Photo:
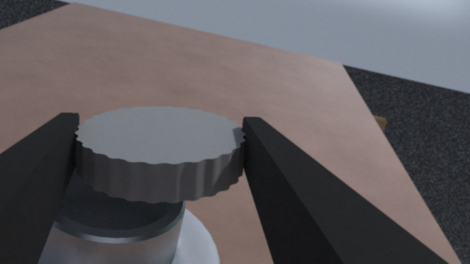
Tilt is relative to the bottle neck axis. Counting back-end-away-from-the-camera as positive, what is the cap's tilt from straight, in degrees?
6.0 degrees
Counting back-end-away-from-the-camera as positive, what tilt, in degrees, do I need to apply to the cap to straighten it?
-6.0 degrees
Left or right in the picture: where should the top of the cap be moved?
Right
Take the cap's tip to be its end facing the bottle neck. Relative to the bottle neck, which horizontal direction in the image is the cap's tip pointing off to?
Right
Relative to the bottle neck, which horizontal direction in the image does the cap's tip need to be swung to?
Left
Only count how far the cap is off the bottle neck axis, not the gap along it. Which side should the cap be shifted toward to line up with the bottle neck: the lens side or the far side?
the lens side
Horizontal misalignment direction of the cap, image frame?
right
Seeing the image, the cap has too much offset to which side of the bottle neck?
The right
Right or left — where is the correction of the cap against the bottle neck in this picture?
Left
